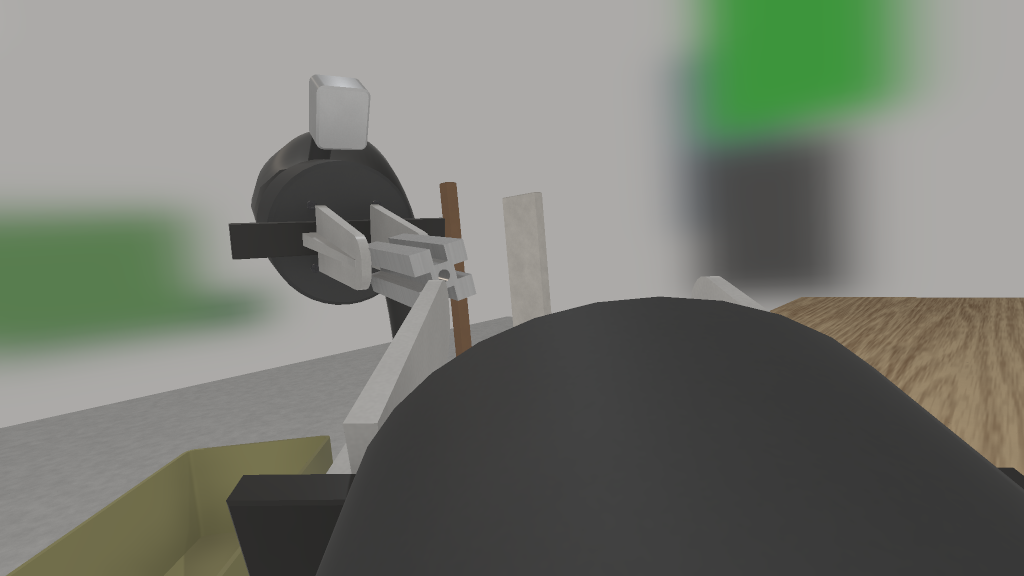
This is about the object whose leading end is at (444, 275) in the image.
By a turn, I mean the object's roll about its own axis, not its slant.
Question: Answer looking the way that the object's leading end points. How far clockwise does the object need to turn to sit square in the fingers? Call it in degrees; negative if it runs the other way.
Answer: -13
